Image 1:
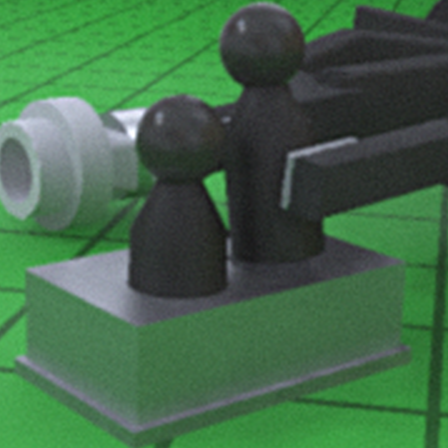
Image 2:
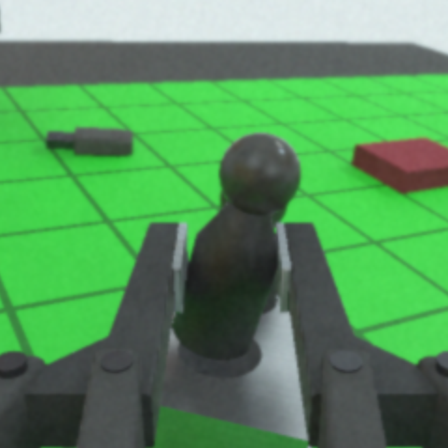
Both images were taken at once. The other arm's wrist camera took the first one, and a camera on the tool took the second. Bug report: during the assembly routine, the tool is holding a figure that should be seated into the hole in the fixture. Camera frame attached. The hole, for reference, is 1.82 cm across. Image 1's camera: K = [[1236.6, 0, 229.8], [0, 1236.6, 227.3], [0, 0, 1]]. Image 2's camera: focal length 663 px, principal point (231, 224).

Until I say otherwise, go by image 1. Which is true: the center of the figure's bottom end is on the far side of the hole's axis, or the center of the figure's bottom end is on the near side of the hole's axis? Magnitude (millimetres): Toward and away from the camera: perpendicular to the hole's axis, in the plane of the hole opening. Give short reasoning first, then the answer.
Image 1: lower end at (278, 254), hole at (276, 260)
Image 2: lower end at (211, 334), hole at (220, 350)
Let g be the gap along the axis, d the offset away from image 1's camera, and s the offset to the right in image 1
s ≈ 0.4 mm
In image 1 it looks 1.3 mm out along the axis: 0.95 g + 0.3 d = 1.3
In image 2 it looks 3.0 mm out along the axis: 0.8 g - 0.46 d - 0.38 s = 3.0
Solving: g = 2.3 mm, d = -2.9 mm
Answer: Near side, 2.9 mm
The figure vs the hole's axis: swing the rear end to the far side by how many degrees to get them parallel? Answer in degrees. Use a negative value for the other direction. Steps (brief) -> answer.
If it were straight, the figure would be seen about 73° from end-on
It's seen about 78° from end-on
Its rear end leans 78 - 73 = 5° to the far side, so its lower end points to the near side
Answer: -5
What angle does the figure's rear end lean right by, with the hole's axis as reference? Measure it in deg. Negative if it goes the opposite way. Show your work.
Lower end at (278, 254)
30 mm back along its center line: (265, 93)
If it were straight, that would be at (285, 94)
The difference has a component of 20.0 px left
At about 5.54 px/mm, that's 20.0 / 5.54 = 3.6 mm
Its rear end leans asin(3.6 / 30) = 7° that way, so its lower end points right
Answer: -7
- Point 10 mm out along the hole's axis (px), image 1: (278, 209)
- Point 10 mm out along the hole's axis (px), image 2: (224, 311)
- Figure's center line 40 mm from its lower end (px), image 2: (262, 166)
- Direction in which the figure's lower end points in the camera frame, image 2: [-0.25, 0.87, 0.42]
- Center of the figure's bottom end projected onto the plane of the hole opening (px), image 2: (210, 343)
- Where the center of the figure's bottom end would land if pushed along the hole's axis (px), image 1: (278, 265)
